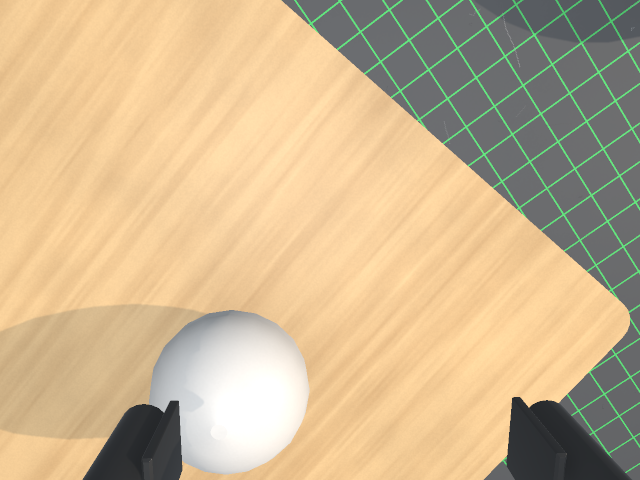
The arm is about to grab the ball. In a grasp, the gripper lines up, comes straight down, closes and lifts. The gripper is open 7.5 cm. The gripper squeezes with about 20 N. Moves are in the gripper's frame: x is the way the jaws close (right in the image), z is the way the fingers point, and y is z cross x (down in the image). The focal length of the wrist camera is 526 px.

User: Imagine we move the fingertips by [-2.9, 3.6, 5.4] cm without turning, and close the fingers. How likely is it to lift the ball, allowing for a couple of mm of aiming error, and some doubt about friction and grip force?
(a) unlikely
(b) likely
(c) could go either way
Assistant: c
